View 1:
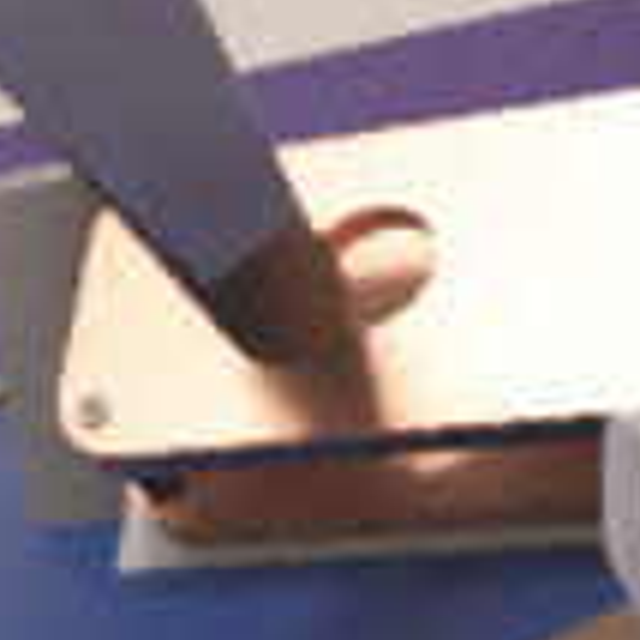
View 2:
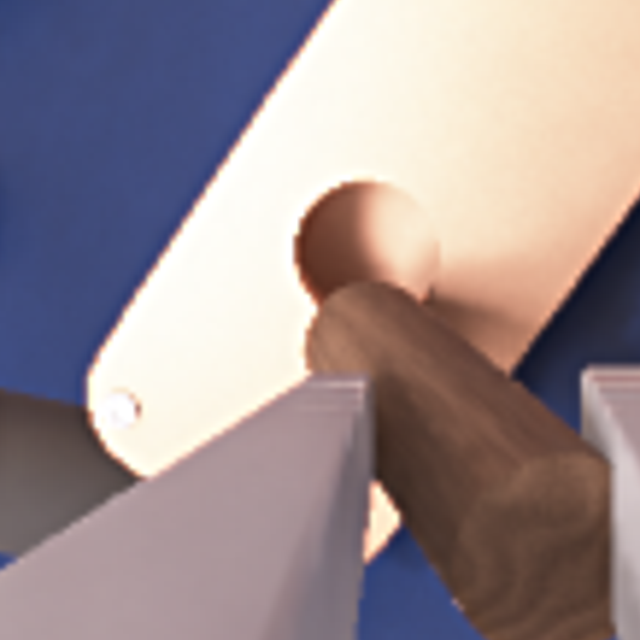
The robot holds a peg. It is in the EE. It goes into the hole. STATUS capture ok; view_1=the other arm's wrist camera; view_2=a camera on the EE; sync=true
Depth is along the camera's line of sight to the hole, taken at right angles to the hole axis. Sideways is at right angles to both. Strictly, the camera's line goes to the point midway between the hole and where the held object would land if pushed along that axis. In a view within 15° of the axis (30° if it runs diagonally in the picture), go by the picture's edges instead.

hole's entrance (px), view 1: (368, 266)
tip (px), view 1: (282, 301)
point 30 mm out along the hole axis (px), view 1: (251, 94)
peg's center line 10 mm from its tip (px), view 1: (256, 268)
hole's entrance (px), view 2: (366, 253)
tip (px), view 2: (371, 348)
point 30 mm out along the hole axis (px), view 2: (328, 308)
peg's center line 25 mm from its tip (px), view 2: (421, 405)
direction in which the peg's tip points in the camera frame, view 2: [-0.21, -0.15, 0.97]
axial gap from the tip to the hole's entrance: 4.4 mm
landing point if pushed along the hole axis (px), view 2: (375, 339)
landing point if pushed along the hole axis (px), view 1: (299, 323)

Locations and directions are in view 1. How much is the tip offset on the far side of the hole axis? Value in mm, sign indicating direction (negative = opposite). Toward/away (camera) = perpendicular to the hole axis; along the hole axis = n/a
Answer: -0.8

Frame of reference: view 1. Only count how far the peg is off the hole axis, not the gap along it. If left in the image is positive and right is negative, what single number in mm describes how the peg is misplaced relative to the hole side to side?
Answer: +9.4 mm

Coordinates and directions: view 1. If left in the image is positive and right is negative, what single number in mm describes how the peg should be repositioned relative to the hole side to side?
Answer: -9.4 mm

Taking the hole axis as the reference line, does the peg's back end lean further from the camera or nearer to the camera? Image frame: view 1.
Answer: nearer

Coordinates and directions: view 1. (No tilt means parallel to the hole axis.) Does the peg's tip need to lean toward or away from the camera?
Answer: It needs to lean toward the camera.

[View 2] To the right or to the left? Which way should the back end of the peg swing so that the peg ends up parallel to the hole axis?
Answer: left
